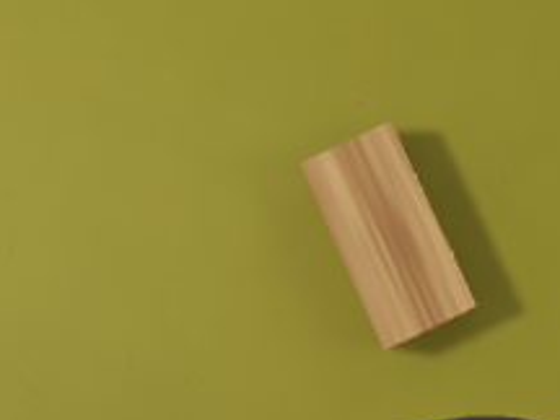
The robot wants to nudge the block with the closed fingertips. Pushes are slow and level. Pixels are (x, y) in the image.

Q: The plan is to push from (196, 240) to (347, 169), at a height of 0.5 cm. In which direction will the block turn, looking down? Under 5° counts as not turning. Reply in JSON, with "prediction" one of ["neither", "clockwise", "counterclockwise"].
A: {"prediction": "clockwise"}
